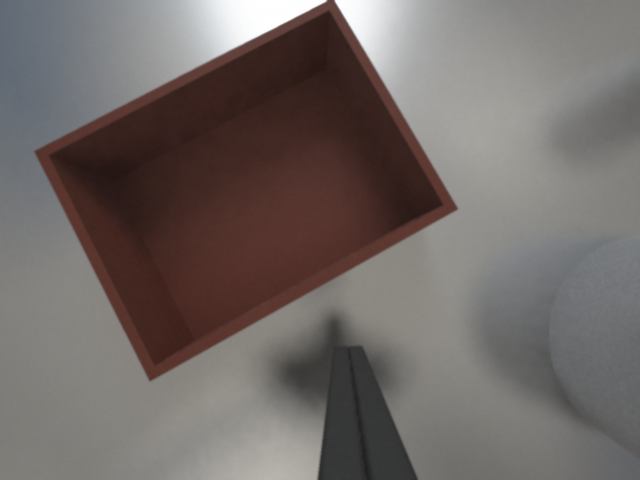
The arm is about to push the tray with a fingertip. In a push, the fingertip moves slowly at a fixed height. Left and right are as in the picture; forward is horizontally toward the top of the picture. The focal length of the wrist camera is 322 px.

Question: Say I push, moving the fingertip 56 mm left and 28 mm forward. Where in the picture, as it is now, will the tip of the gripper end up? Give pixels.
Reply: [198, 284]

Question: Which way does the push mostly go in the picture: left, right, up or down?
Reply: left

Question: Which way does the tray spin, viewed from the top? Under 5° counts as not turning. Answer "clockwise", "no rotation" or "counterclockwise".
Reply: clockwise
